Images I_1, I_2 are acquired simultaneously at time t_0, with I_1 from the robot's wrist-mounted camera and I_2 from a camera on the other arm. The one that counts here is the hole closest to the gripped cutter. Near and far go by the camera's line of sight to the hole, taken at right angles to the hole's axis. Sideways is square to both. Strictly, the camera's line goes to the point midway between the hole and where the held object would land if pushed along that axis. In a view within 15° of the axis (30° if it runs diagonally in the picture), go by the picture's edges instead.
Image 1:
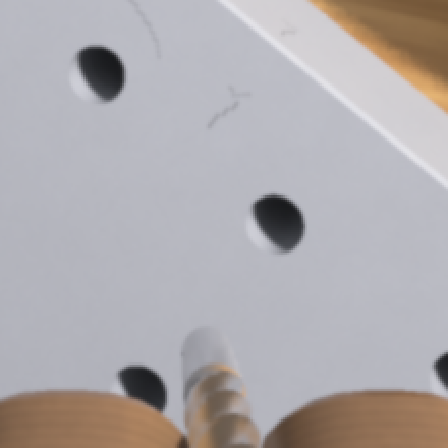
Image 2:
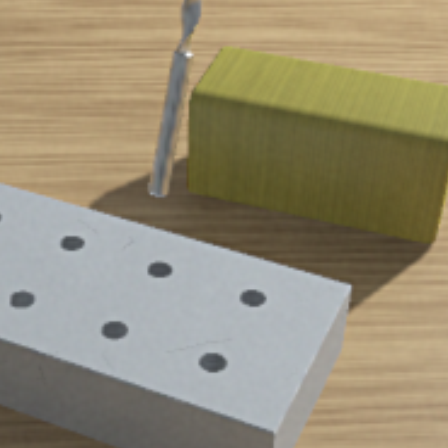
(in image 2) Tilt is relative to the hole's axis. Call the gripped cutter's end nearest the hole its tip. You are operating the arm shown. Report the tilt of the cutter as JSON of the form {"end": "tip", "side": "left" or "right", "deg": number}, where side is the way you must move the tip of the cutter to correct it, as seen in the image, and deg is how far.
{"end": "tip", "side": "right", "deg": 9}
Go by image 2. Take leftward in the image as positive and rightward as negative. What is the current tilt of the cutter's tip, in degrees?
9°
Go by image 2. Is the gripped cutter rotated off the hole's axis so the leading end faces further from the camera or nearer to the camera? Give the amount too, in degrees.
20 degrees nearer
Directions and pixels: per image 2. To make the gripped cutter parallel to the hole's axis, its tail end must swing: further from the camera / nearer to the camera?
Nearer
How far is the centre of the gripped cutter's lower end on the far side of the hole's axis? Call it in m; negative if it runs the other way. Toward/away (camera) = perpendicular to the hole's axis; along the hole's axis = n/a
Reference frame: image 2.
-0.0035
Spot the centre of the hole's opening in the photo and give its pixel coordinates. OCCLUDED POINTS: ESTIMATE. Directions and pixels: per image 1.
(275, 224)
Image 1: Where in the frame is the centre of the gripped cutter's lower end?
(206, 352)
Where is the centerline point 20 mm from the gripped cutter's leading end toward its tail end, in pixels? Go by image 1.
(212, 381)
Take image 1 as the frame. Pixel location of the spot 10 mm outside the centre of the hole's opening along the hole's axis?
(254, 261)
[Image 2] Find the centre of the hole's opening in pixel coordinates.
(159, 269)
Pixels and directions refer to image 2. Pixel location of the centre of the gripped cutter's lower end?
(157, 193)
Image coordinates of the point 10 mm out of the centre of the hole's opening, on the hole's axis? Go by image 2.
(160, 232)
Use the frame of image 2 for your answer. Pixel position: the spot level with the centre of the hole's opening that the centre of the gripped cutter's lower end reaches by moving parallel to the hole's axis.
(156, 280)
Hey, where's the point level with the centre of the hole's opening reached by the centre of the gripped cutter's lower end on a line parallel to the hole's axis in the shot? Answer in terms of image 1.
(259, 258)
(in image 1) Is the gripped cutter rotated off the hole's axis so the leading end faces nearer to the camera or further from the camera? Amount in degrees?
21 degrees further
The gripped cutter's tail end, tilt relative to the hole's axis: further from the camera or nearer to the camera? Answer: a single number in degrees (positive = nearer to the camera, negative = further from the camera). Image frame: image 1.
21
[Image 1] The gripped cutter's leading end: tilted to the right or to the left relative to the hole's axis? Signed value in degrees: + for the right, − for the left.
-4
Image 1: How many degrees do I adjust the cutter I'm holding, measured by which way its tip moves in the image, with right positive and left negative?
4°
